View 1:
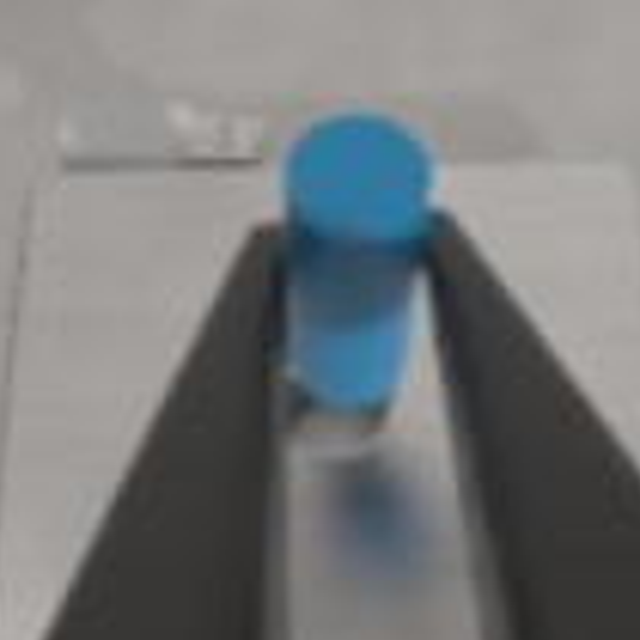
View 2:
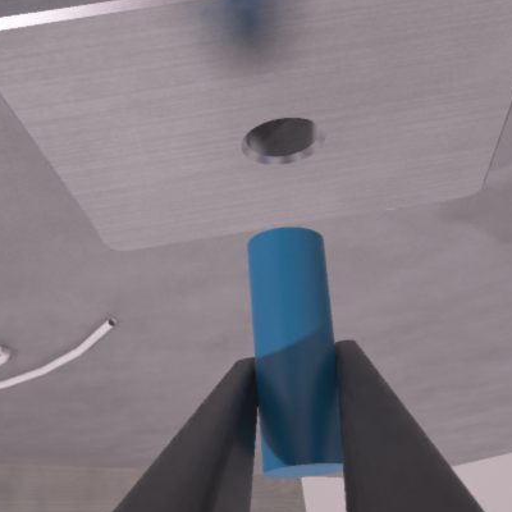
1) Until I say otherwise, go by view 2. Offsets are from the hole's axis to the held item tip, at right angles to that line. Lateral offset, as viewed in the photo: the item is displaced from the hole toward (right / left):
Left
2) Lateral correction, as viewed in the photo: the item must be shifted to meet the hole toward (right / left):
Right
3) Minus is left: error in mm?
-2.9 mm
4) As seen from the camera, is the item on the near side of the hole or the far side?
near
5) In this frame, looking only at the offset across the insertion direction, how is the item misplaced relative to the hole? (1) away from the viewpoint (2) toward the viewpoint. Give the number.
2
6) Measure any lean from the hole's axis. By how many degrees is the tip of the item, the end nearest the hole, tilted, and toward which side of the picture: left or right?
4° to the right
